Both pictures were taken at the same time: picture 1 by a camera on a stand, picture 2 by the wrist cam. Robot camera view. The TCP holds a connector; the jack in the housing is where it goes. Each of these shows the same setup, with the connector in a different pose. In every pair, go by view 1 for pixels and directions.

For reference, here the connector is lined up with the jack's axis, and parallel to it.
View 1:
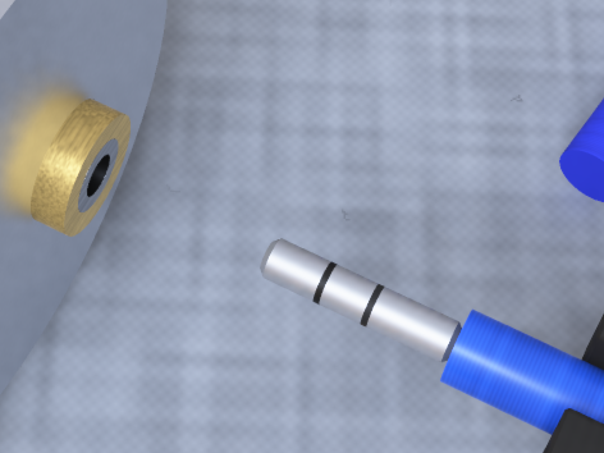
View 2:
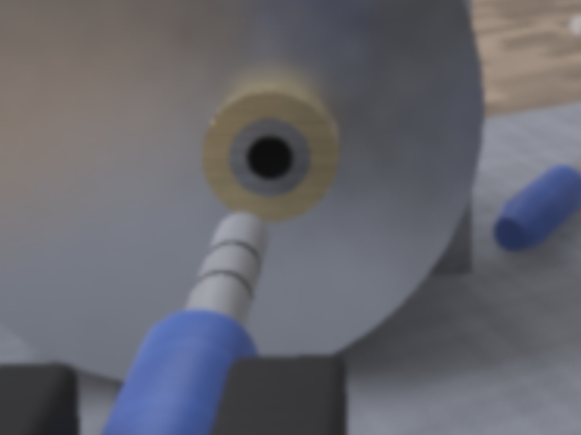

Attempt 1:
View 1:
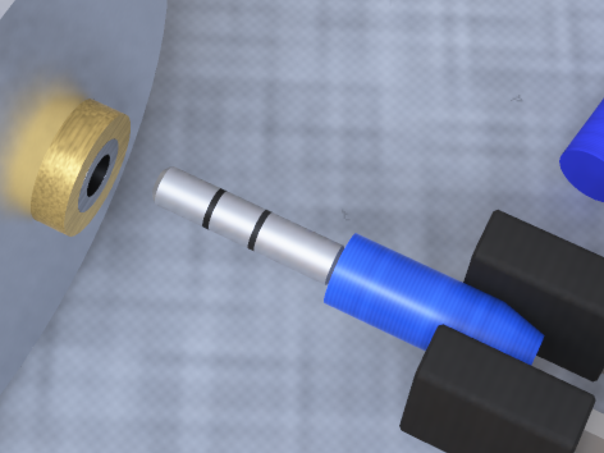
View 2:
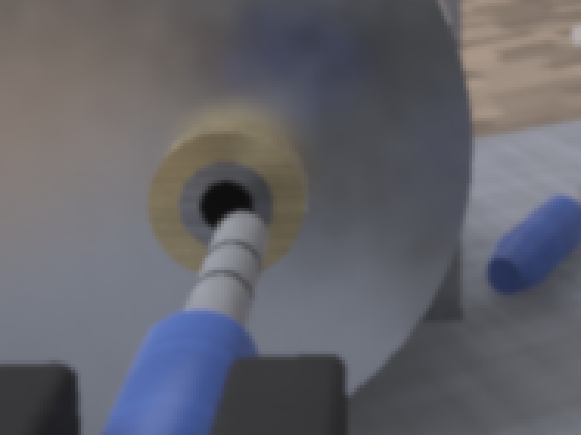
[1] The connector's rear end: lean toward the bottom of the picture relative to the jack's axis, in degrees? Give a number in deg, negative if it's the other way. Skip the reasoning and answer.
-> 0

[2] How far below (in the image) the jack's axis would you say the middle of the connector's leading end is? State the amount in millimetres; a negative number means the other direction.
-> -2.9

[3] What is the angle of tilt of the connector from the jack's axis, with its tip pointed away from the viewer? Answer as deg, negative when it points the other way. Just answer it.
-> 0
